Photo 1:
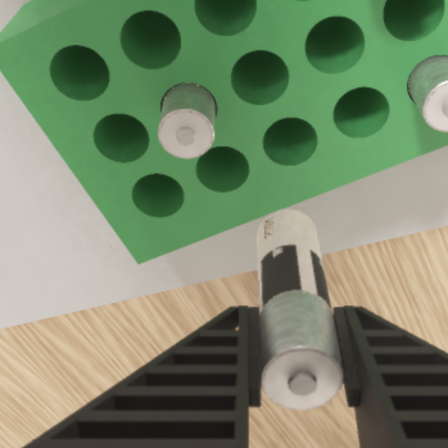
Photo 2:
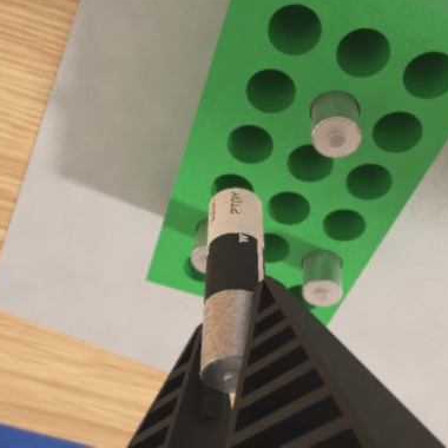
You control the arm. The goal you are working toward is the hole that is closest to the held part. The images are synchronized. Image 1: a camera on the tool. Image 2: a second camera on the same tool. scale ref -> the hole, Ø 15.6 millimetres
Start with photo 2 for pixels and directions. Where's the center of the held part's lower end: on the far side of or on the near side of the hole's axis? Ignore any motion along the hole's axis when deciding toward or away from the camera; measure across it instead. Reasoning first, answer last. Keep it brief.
Photo 2: leading end at (235, 206), hole at (250, 144)
Photo 1: leading end at (286, 235), hole at (290, 142)
Let g be the gap along the axis, d the offset away from photo 2's camera, and s the offset to the right in photo 2
s ≈ -1.2 mm
In photo 2 it looks 17.2 mm out along the axis: 0.56 g + 0.83 d = 17.2
In photo 1 it looks 21.6 mm out along the axis: 0.48 g - 0.35 d - 0.8 s = 21.6
Solving: g = 38.9 mm, d = -5.6 mm
Answer: Near side

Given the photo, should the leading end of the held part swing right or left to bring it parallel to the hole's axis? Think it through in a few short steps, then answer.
Leading end at (235, 206)
50 mm back along its center line: (235, 376)
If it were straight, that would be at (208, 367)
The difference has a component of 28.1 px right
At about 4.96 px/mm, that's 28.1 / 4.96 = 5.7 mm
Its rear end leans asin(5.7 / 50) = 7° that way, so its leading end points left
Answer: Right

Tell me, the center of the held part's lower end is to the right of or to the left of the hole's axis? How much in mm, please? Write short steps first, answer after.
Leading end at (235, 206), hole at (250, 144)
Gap along the axis ≈ 38.8 mm
Pushed straight in, it lands at (248, 130)
Its miss has a component of 3.8 px left
Scale that way ≈ 3.02 px/mm
Offset = 3.8 / 3.02 = 1.3 mm
Answer: Left, 1.3 mm

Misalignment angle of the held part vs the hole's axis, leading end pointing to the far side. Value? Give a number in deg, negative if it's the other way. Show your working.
Leading end at (235, 206)
50 mm back along its center line: (235, 376)
If it were straight, that would be at (208, 367)
The difference has a component of 6.7 px to the far side
At about 2.91 px/mm, that's 6.7 / 2.91 = 2.3 mm
Its rear end leans asin(2.3 / 50) = 3° that way, so its leading end points to the near side
Answer: -3

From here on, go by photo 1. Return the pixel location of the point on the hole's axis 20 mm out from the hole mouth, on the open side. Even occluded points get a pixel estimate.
(296, 179)

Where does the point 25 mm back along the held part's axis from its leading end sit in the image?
(293, 295)

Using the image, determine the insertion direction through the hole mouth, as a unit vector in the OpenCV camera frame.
[-0.03, -0.57, 0.82]

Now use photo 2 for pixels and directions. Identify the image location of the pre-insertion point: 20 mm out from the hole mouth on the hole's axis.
(244, 181)

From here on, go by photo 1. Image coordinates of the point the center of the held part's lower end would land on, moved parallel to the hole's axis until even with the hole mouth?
(276, 154)

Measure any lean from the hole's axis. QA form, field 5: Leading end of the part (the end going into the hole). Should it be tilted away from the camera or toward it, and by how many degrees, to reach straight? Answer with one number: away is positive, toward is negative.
-7°

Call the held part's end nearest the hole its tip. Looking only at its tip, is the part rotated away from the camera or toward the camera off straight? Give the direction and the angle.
Away from the camera, 7°
